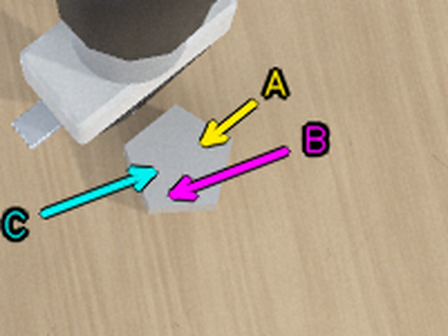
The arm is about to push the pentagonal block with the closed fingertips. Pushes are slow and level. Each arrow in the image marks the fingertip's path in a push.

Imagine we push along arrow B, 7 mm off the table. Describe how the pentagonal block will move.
It slides, and turns clockwise by about 35° (seen from above).
